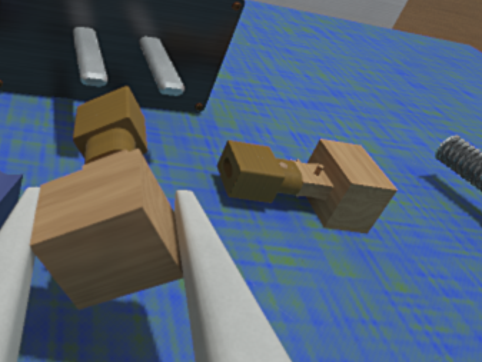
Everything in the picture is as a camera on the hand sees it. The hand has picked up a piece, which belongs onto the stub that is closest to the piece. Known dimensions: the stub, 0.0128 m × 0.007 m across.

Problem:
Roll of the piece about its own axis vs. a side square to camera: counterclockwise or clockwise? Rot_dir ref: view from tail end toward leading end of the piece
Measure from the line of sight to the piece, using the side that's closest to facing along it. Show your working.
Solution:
Across its leading end, its midline runs from (85, 122) to (136, 102)
Square to the camera, that would run from (82, 112) to (139, 113)
So it's rolled about 27° counterclockwise
Answer: counterclockwise
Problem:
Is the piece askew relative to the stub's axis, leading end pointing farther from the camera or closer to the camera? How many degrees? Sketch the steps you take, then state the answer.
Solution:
If it were straight, the piece would be seen about 36° from end-on
It's seen about 33° from end-on
Its tail end leans 36 - 33 = 3° closer to the camera, so its leading end points farther from the camera
Answer: 3° farther
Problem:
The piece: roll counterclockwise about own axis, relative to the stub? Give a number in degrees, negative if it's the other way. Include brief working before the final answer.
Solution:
Across its leading end, its midline runs from (85, 122) to (136, 102)
Matched to the stub, that would run from (83, 107) to (138, 118)
So it's rolled about 39° counterclockwise
Answer: 39
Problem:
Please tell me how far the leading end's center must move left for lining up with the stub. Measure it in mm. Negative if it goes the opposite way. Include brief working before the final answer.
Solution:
Leading end at (111, 112), stub at (94, 81)
Gap along the axis ≈ 23.5 mm
Pushed straight on, it lands at (103, 84)
Its miss has a component of 8.4 px right
Scale that way ≈ 2.11 px/mm
Offset = 8.4 / 2.11 = 4.0 mm
Answer: 4.0
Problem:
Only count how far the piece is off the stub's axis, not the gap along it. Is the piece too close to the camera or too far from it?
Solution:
Too far
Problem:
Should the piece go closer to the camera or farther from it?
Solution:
Closer
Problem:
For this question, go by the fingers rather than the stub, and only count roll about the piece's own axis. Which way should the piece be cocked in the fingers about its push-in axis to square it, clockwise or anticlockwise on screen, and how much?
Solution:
clockwise, 27°
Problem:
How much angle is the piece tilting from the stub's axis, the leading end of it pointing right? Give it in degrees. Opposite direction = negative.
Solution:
8
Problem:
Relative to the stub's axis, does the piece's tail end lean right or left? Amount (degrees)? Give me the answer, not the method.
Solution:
8° left
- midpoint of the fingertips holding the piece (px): (109, 198)
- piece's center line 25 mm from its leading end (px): (110, 148)
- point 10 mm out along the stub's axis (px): (97, 92)
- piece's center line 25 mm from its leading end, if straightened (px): (120, 149)
